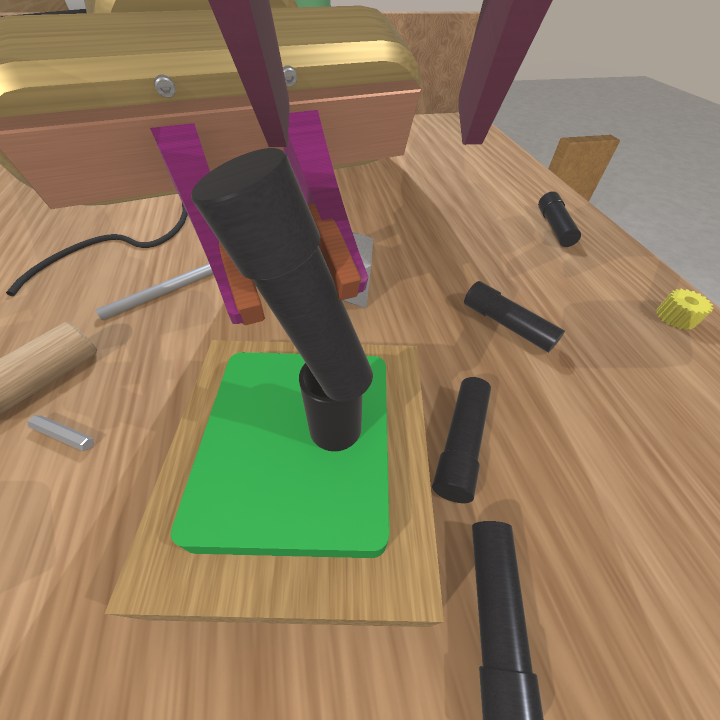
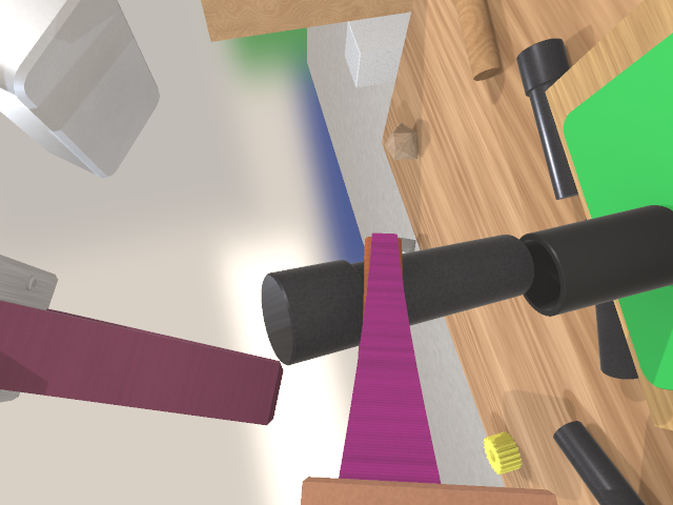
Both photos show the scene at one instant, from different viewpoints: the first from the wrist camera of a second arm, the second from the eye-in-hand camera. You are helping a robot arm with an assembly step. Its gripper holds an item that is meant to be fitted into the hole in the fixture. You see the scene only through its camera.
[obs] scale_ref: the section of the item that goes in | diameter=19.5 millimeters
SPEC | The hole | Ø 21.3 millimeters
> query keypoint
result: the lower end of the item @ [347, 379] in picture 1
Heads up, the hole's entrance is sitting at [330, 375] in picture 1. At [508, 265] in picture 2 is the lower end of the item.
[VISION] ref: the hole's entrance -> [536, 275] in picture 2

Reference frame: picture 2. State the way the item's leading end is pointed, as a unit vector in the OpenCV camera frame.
[0.89, -0.16, 0.43]
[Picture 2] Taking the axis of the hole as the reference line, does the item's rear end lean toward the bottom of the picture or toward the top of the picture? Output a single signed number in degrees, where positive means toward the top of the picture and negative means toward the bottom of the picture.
0
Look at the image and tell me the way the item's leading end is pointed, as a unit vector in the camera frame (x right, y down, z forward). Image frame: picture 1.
[0.27, 0.61, 0.75]
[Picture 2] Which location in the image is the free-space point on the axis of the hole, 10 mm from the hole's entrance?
[505, 282]
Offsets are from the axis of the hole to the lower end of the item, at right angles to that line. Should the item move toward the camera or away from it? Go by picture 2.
toward
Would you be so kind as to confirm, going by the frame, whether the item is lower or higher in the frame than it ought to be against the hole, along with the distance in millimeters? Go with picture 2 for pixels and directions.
Higher, 4.7 mm
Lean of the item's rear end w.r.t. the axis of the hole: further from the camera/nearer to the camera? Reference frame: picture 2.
nearer
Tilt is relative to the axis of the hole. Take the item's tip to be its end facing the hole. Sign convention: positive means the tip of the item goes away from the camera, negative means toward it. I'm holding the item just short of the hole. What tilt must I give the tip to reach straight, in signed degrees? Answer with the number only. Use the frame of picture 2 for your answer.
-17
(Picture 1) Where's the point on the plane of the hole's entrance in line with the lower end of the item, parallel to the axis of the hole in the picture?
[347, 385]
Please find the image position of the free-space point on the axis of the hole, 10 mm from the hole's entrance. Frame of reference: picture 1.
[329, 358]
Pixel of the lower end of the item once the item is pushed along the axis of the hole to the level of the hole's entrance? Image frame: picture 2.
[520, 262]
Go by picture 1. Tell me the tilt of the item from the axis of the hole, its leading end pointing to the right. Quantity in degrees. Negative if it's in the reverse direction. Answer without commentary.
17
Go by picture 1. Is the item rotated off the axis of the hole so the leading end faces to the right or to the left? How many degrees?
17° right
